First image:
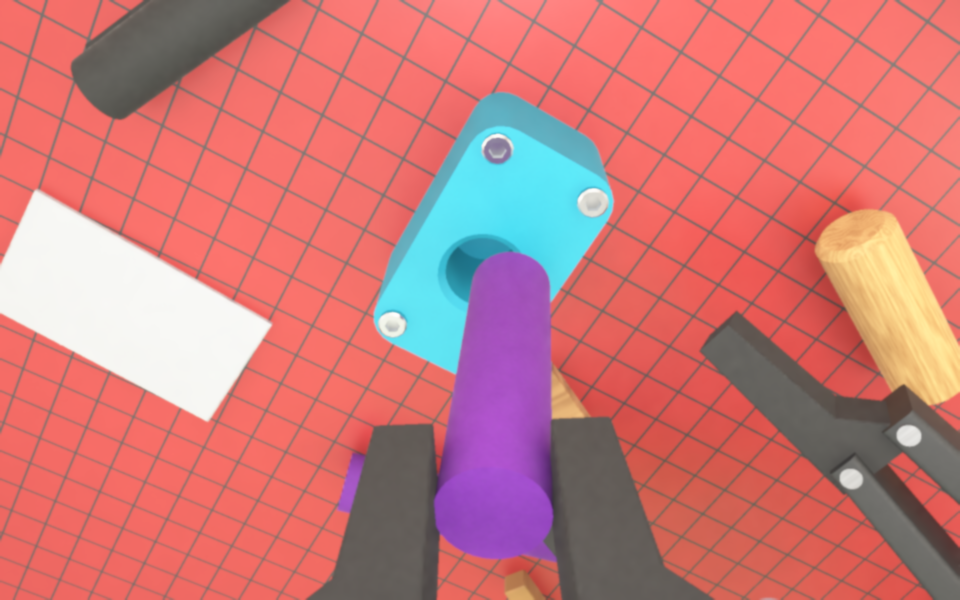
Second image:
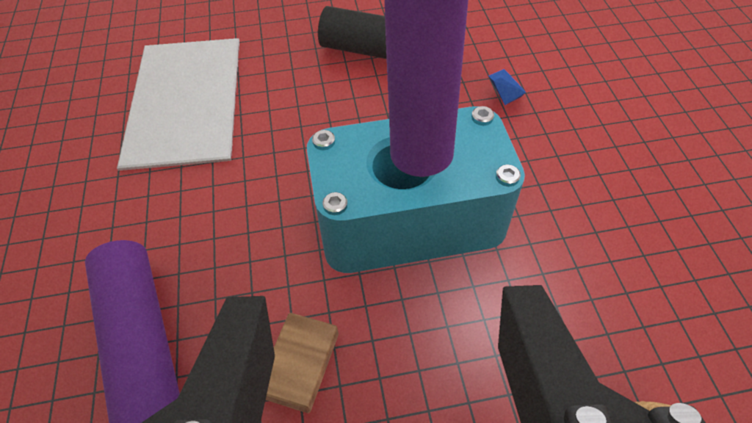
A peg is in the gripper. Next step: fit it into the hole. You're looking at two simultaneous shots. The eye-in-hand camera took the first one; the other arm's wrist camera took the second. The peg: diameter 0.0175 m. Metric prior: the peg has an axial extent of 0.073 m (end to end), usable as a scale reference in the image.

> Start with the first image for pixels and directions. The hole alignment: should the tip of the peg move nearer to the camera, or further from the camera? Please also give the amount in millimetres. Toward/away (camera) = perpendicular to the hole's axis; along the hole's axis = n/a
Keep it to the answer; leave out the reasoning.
Further, 1.4 mm

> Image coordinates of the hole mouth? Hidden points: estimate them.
(483, 275)

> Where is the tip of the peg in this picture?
(511, 287)

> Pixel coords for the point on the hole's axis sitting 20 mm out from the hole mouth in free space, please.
(481, 317)

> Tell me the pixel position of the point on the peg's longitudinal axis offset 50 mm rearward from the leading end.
(500, 421)

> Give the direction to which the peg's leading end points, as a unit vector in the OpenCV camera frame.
[0.07, -0.47, 0.88]

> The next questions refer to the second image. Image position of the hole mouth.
(402, 161)

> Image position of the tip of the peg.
(422, 152)

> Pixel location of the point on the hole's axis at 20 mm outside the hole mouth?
(403, 112)

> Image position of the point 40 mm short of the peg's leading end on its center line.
(425, 26)

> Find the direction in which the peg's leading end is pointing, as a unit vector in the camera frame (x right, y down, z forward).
[0.05, 0.60, 0.80]

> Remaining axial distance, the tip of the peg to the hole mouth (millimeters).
8.6 mm

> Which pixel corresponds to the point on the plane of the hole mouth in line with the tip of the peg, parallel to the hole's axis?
(420, 172)

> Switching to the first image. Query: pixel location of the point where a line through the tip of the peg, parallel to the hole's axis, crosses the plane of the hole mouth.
(510, 270)
